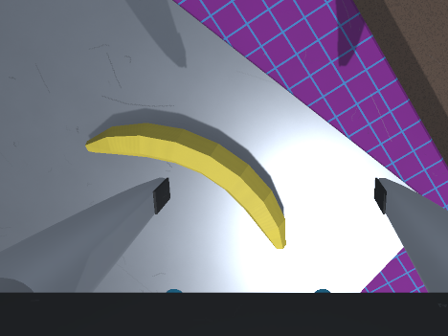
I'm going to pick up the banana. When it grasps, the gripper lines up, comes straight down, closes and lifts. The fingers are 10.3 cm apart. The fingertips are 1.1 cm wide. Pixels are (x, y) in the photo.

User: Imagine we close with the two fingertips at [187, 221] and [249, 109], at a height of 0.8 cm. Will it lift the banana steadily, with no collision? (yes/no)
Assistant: yes
